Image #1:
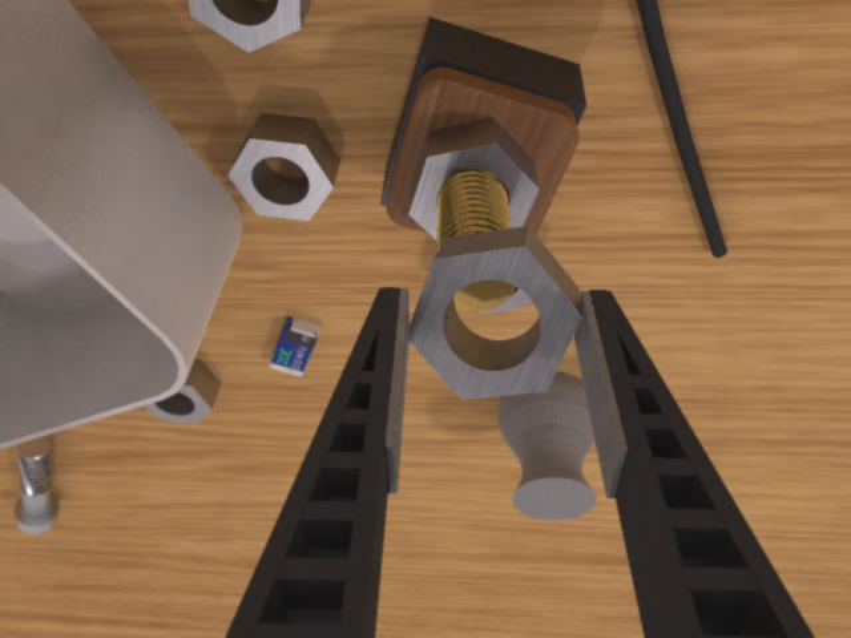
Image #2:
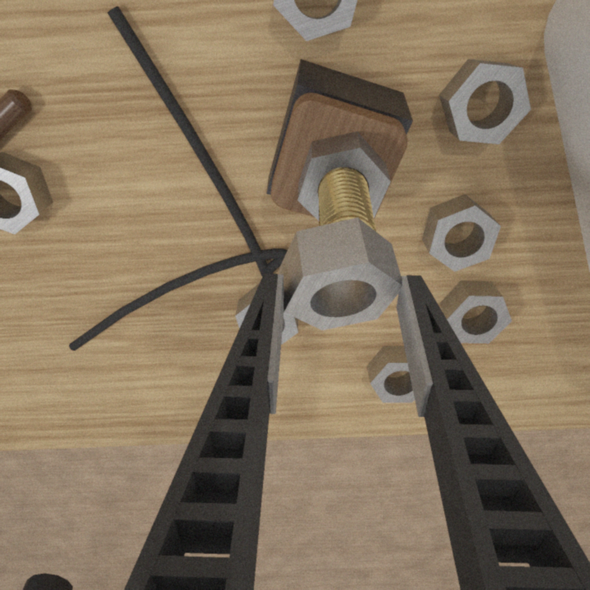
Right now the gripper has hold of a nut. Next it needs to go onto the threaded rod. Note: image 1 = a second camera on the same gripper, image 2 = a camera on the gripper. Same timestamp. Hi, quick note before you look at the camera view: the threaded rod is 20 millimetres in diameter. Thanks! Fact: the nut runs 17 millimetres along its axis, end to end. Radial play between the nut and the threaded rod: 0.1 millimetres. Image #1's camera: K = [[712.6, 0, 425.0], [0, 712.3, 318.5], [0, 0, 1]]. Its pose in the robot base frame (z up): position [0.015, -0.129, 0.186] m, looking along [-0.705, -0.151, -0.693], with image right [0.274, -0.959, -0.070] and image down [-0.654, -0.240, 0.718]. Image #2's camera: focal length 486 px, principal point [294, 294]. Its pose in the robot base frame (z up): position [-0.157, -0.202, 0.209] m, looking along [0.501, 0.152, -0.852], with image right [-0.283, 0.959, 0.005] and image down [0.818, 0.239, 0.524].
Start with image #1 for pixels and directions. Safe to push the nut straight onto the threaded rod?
Not yet. Swing the nut's back end 6 degrees right and 18 degrees away from the camera, pivoting on its leading end. Move the nut 4.8 mm left. Then slide it straight on.

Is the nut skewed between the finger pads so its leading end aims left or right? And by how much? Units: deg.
8 degrees right
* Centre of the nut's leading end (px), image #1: [497, 299]
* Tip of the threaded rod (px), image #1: [476, 281]
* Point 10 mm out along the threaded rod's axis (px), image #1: [477, 306]
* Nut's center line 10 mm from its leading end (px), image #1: [494, 314]
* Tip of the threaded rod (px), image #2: [348, 243]
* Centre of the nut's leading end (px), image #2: [334, 255]
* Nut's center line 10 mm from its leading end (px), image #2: [339, 281]
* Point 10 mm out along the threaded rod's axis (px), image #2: [350, 260]
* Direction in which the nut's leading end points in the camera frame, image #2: [-0.11, -0.83, 0.55]
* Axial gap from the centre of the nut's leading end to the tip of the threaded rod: 7.3 mm
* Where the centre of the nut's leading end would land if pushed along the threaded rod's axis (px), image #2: [333, 243]
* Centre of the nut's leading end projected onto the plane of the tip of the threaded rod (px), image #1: [496, 280]
